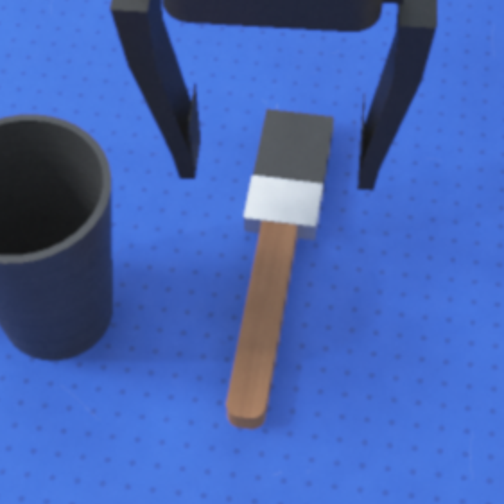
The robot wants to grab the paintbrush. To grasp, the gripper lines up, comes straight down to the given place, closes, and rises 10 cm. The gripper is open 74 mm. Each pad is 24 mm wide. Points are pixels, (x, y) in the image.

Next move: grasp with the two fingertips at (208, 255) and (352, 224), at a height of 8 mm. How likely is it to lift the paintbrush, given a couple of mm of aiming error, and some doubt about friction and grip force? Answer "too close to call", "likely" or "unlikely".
too close to call
